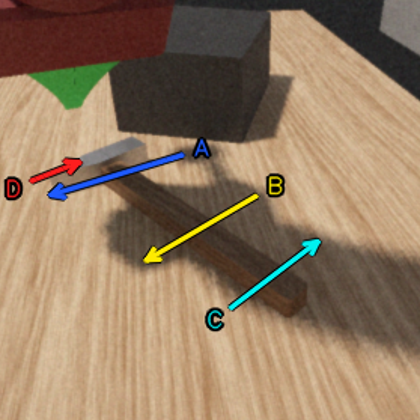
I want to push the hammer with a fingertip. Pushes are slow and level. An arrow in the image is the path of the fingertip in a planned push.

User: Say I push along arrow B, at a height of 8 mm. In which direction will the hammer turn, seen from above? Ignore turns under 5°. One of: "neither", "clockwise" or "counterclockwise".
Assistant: clockwise
